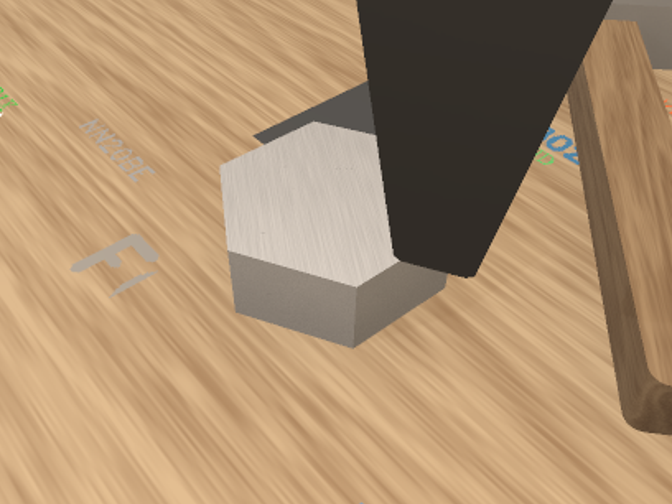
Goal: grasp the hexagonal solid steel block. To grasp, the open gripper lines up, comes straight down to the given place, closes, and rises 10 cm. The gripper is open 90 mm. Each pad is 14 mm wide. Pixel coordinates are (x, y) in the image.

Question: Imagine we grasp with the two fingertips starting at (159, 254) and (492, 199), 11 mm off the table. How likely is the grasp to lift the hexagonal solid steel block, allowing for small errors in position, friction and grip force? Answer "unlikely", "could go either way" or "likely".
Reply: likely
